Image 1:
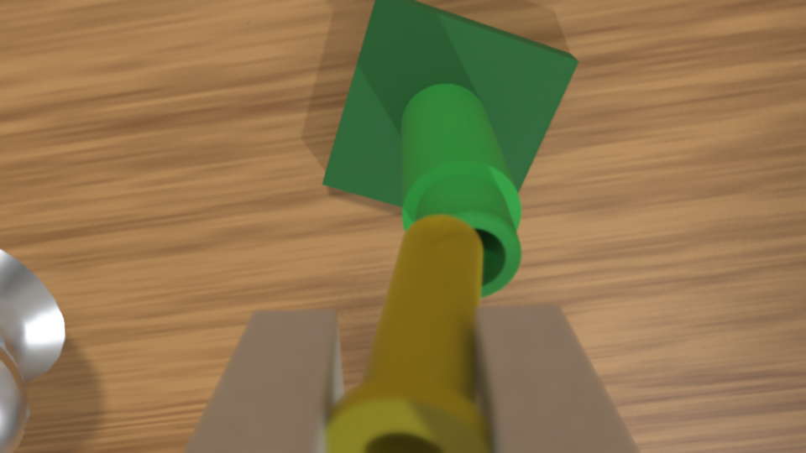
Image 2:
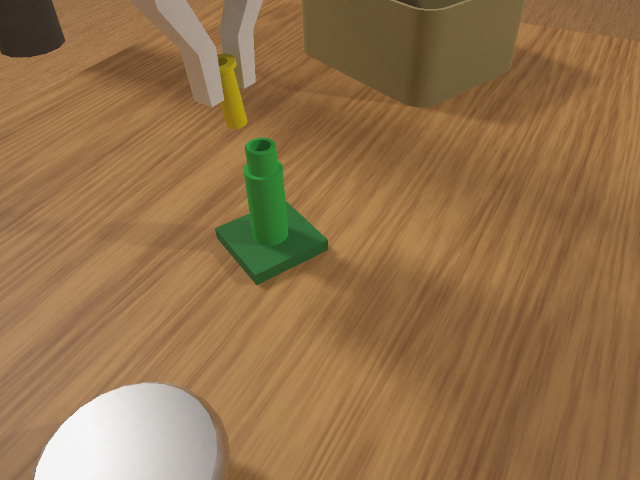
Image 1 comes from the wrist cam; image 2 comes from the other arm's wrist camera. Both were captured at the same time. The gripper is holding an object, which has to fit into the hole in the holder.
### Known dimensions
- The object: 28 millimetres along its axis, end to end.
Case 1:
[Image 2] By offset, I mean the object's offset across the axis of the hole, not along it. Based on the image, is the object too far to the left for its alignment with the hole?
Yes
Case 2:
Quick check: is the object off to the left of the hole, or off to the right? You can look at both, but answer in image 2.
It's off to the left.
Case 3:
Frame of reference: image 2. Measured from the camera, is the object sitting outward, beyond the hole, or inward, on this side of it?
Outward
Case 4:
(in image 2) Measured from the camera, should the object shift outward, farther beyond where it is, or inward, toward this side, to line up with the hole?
Inward
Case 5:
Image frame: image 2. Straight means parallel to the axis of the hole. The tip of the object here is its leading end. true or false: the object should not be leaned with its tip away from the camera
true
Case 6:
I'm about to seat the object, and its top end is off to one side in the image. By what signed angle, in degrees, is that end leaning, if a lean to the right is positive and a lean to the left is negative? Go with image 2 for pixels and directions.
-6°
